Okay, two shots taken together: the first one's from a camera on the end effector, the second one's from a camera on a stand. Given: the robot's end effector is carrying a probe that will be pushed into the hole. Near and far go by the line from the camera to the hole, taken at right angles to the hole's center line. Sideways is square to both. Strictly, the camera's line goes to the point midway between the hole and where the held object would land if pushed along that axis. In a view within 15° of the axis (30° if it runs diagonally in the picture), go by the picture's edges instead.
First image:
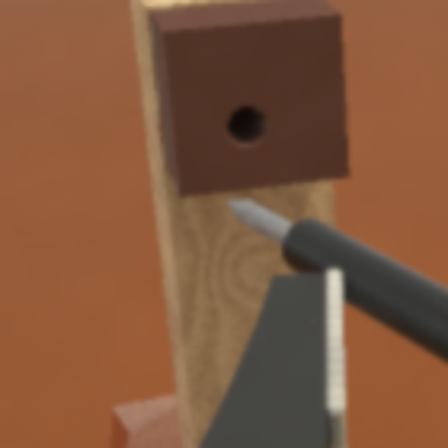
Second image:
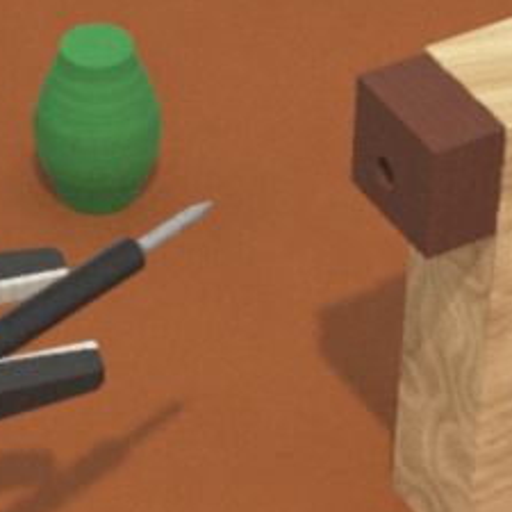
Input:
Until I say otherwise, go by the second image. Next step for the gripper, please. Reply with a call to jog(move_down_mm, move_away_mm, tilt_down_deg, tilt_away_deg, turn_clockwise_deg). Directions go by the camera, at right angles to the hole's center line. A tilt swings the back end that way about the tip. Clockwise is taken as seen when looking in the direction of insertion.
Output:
jog(5.7, -6.5, -11, 13, 0)
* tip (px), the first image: (229, 202)
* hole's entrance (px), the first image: (246, 126)
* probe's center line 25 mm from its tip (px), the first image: (317, 252)
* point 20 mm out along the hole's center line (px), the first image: (270, 161)
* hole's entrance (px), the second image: (384, 172)
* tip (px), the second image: (211, 202)
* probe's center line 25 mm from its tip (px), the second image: (121, 260)
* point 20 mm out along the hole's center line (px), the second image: (298, 202)
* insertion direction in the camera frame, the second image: [0.85, -0.29, 0.44]
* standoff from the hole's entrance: 35 mm
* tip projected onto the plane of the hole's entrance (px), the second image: (361, 150)
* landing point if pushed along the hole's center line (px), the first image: (193, 135)

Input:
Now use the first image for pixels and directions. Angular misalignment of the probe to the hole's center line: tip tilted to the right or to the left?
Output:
left
